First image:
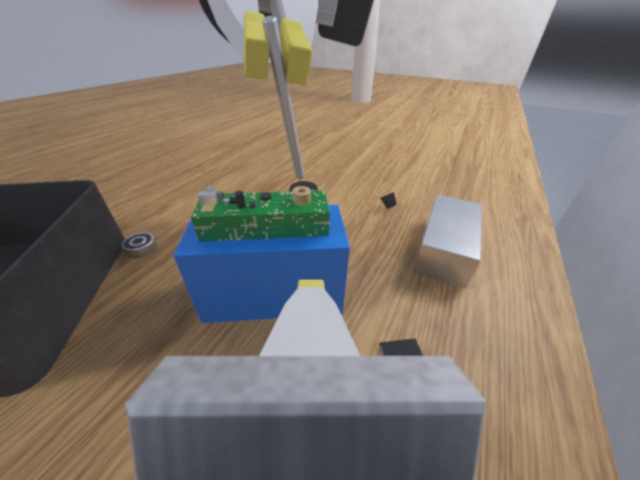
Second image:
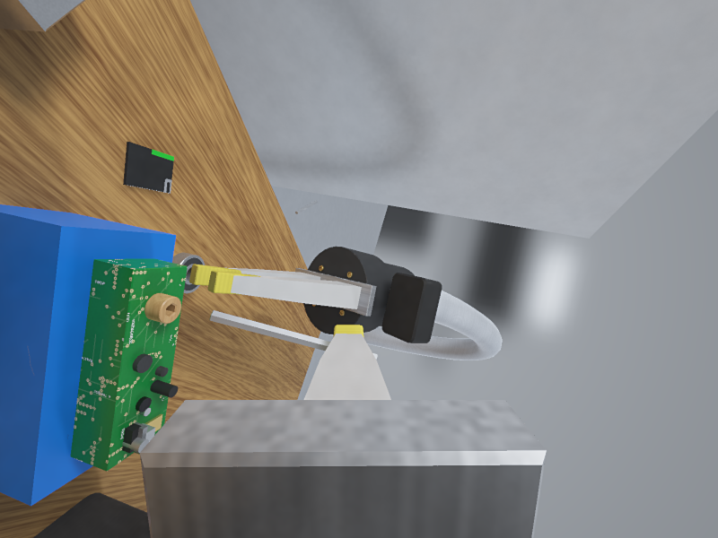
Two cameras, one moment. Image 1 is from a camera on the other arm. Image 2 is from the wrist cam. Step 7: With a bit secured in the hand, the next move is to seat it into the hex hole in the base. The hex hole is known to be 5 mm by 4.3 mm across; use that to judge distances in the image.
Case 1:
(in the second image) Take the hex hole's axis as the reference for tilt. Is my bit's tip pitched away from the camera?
No.

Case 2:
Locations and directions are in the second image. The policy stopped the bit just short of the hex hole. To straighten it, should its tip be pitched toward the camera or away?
Its tip should be pitched away from the camera.

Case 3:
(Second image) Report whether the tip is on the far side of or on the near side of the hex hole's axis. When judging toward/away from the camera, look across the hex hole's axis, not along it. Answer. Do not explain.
far side

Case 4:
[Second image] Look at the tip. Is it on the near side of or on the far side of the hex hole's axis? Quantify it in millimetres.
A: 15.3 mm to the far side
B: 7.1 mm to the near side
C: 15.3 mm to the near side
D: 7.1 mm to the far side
D

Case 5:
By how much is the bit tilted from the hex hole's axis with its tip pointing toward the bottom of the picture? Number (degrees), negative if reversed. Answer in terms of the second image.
0
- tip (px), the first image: [300, 176]
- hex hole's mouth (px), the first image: [301, 190]
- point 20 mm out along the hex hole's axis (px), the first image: [300, 156]
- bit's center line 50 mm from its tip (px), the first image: [281, 81]
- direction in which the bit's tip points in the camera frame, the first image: [0.08, 0.51, 0.86]
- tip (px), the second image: [211, 315]
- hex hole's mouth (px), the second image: [171, 310]
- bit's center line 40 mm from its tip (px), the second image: [310, 341]
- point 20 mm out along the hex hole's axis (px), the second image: [217, 322]
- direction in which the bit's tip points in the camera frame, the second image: [-0.94, -0.30, -0.17]
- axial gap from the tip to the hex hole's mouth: 11.9 mm
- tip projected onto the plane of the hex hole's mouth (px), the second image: [185, 308]
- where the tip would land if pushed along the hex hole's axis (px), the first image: [300, 196]

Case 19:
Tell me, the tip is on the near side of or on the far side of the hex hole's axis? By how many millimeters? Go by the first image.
near side, 7.4 mm

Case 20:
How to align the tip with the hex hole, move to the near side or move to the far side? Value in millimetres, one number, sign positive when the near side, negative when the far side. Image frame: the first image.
-7.4
